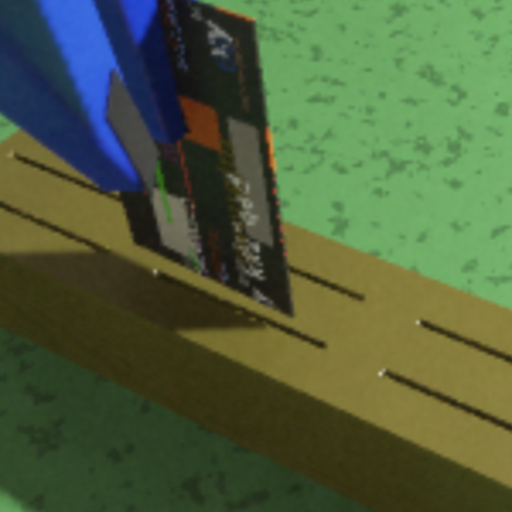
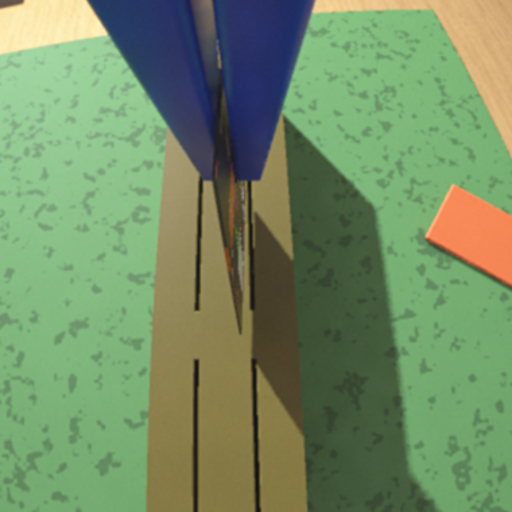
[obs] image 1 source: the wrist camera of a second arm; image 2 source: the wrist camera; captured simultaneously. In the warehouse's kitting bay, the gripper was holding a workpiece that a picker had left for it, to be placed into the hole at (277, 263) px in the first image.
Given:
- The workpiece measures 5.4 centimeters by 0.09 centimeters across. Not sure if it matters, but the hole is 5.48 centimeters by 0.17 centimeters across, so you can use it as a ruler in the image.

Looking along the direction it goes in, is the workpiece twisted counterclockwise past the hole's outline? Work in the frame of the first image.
No.

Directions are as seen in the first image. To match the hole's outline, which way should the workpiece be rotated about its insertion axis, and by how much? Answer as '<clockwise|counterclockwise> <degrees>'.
counterclockwise 2

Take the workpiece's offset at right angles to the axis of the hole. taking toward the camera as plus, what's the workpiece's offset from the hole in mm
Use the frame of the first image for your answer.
+4.1 mm

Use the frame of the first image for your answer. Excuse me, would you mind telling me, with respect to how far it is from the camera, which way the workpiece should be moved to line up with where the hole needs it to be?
Farther from the camera

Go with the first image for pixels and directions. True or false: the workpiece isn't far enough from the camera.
True

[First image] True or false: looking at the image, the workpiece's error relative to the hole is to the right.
False
